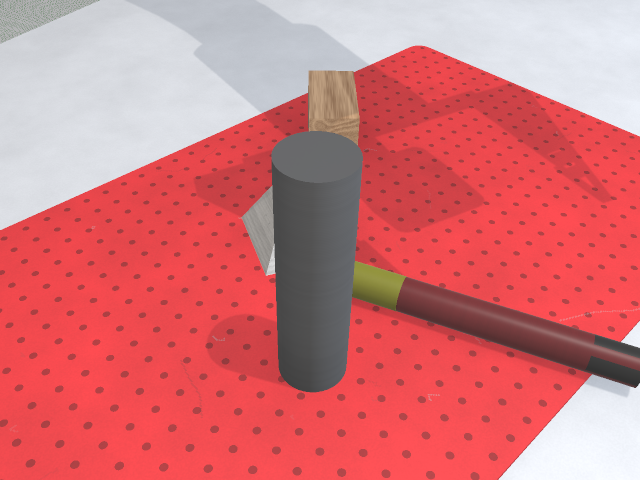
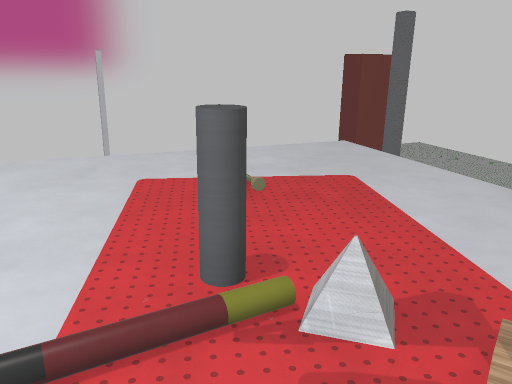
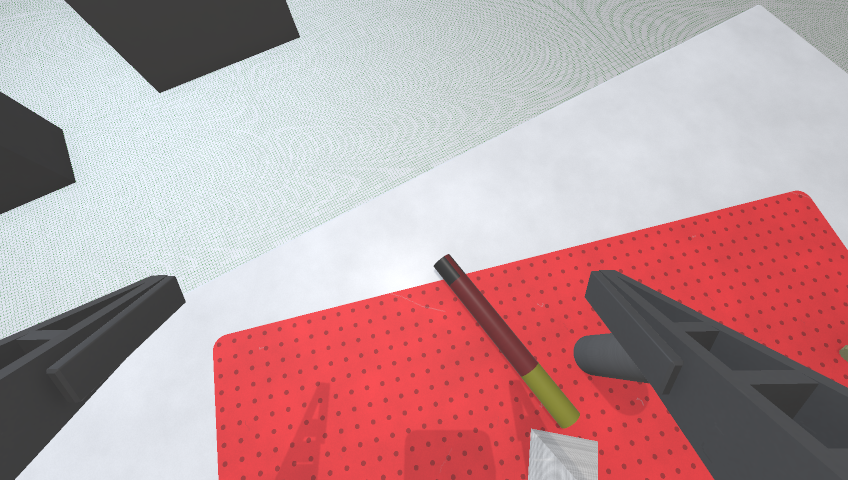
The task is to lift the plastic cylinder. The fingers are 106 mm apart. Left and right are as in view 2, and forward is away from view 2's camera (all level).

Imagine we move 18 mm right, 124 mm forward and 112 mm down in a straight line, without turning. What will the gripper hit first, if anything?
The plastic cylinder
